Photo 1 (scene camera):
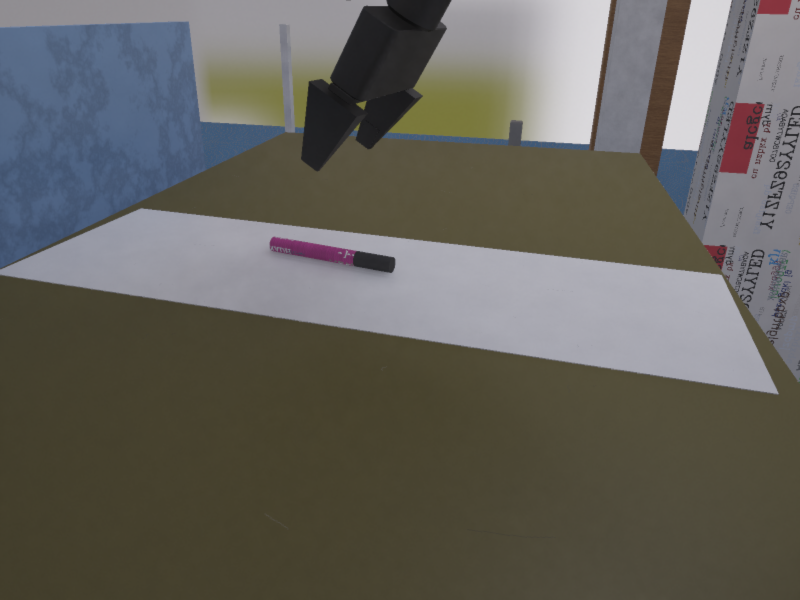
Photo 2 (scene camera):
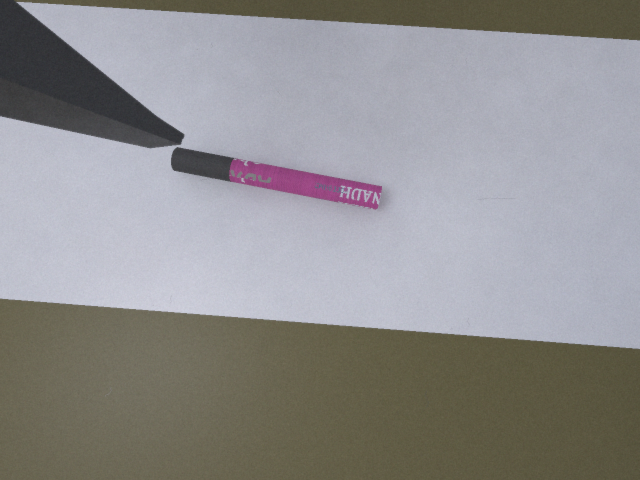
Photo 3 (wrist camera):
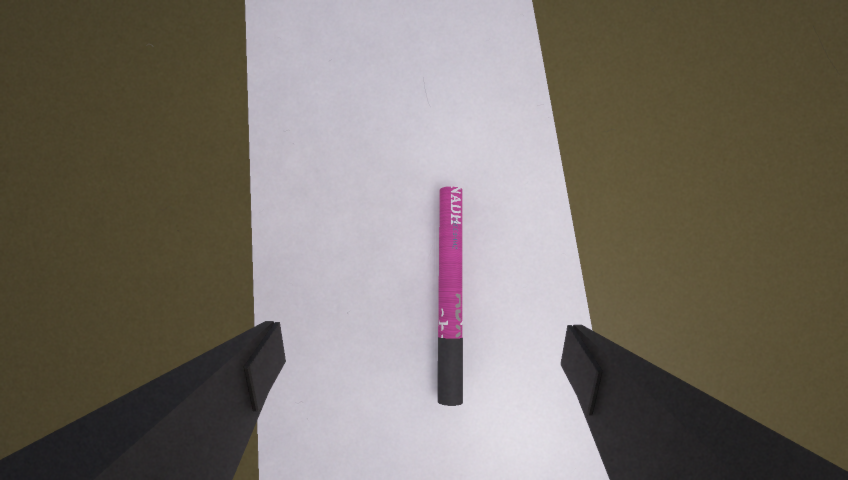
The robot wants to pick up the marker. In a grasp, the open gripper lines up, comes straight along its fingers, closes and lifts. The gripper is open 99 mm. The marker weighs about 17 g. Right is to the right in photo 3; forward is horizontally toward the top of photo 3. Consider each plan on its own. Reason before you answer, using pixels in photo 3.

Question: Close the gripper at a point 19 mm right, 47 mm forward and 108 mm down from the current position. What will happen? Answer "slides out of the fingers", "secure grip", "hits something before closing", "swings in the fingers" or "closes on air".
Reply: Open fingertips: (378, 251) and (524, 252)
Their height above the table: 8 mm
Way in: clear.
The fingers overlap it by 14 mm from their tips.
Width at the pads: 15 mm
Once gripped, the pads press on it head-on.
Weight: about 17 g
Center of mass: (450, 291)
The pads can hold that.
Answer: secure grip

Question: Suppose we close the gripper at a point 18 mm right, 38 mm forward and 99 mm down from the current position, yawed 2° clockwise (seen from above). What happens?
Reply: Open fingertips: (375, 260) and (527, 266)
Their height above the table: 17 mm
Way in: clear.
The fingers overlap it by 3 mm from their tips.
They meet a corner or a slope.
That's too steep for friction to hold.
Answer: It slips out of the fingers as they lift.

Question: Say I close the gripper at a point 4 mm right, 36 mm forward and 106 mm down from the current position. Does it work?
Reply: Open fingertips: (355, 266) and (503, 268)
Their height above the table: 11 mm
Way in: clear.
The fingers overlap it by 11 mm from their tips.
Width at the pads: 16 mm
Once gripped, the pads press on it about 10° from head-on.
Weight: about 17 g
Center of mass: (450, 291)
The pads can hold that.
Answer: Yes
